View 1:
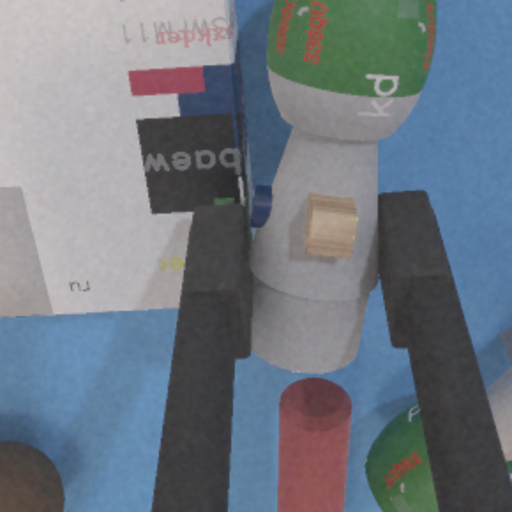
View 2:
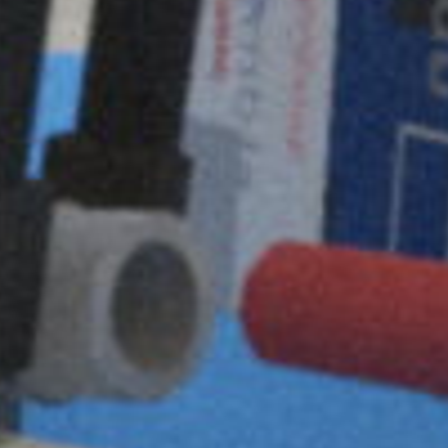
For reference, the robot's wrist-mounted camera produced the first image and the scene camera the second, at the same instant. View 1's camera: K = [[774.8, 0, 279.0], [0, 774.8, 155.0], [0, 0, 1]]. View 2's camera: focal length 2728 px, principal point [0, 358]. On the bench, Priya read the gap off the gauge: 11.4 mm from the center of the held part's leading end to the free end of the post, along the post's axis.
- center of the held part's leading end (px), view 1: [300, 339]
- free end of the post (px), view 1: [315, 396]
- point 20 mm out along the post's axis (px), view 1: [320, 308]
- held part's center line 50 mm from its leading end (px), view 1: [346, 63]
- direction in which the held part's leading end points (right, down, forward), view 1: [-0.13, 0.93, 0.33]
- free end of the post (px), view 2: [263, 299]
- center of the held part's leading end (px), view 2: [155, 307]
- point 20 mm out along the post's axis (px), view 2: [106, 273]
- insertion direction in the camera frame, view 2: [0.79, 0.16, -0.59]
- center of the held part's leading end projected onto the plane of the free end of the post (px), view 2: [247, 323]
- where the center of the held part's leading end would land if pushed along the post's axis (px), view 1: [299, 387]

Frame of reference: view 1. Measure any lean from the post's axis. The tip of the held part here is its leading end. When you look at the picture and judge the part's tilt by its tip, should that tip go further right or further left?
The tip should go further right.

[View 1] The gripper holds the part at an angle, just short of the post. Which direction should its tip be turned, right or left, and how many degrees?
Right, 6 degrees

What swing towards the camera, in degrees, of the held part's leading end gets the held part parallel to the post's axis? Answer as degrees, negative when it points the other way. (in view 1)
-8

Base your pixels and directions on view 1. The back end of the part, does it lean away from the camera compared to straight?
Yes

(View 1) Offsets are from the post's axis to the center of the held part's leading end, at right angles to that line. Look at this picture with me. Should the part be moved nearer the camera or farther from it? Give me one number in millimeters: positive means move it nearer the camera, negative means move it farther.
+2.0 mm

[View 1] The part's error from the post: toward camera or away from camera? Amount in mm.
Away from camera, 2.0 mm.

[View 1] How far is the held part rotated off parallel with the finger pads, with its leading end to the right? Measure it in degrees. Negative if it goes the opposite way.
-13

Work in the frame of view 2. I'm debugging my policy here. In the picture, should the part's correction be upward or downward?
Upward

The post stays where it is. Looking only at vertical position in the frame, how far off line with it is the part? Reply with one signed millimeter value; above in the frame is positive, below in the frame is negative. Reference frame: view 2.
-2.7 mm
